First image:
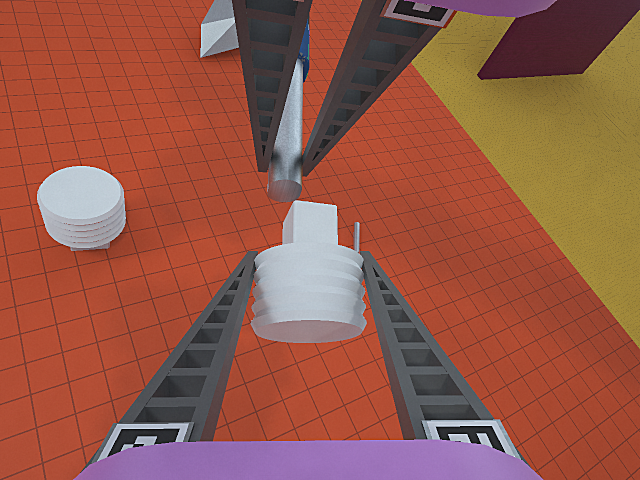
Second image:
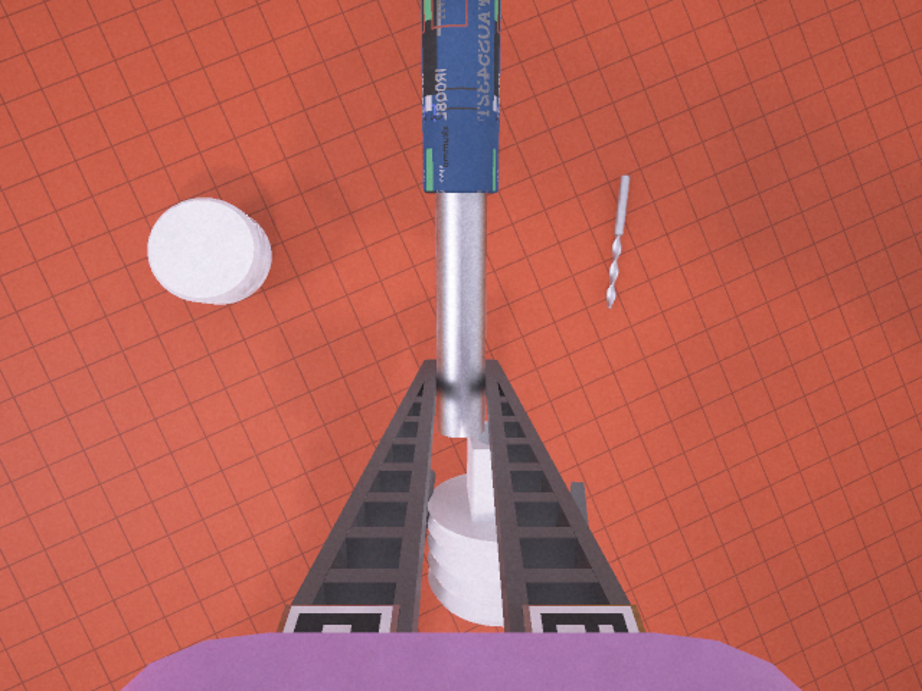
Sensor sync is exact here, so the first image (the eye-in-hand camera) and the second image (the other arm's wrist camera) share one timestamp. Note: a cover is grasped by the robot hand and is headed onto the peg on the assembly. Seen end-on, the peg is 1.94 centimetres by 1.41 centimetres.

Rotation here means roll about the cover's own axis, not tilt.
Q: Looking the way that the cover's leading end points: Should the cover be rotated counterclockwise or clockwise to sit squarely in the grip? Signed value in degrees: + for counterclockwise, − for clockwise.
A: +15
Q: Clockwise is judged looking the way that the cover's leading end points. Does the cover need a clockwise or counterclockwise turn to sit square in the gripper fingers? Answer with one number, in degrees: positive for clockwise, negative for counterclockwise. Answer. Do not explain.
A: -15
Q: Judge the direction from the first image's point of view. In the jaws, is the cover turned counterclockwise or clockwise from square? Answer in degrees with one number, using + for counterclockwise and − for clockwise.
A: -15
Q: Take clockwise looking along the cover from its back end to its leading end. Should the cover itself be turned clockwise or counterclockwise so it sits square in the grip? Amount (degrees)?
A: 15 degrees counterclockwise
